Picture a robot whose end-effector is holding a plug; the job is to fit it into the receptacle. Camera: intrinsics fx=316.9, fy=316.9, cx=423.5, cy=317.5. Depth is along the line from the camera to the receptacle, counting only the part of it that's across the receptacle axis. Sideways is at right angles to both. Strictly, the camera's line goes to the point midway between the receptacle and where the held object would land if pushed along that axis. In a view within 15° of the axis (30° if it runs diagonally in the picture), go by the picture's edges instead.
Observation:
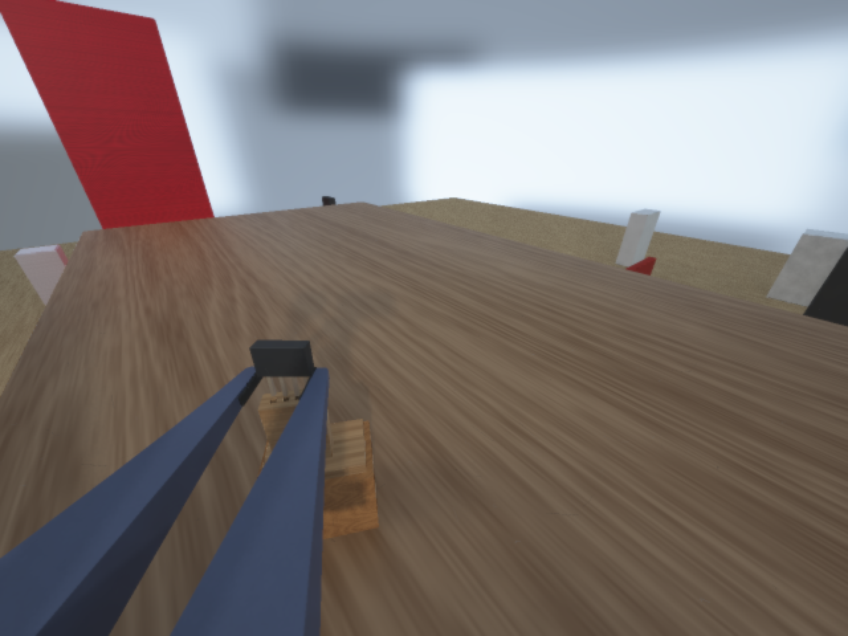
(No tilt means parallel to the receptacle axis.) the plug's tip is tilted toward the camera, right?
yes
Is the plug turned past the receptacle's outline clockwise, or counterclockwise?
clockwise
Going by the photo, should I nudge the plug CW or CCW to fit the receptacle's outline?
Nudge it 12.7° CCW.
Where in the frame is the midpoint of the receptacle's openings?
(292,398)
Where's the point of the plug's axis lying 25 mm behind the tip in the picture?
(280,344)
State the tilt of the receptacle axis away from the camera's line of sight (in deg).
50.6°
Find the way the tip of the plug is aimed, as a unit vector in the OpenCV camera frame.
[0.00, 0.90, 0.43]
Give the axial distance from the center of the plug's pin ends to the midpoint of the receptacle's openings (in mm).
2 mm
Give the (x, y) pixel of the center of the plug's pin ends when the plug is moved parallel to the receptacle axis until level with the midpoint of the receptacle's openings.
(292,398)
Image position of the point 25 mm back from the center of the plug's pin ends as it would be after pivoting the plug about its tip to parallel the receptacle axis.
(279,346)
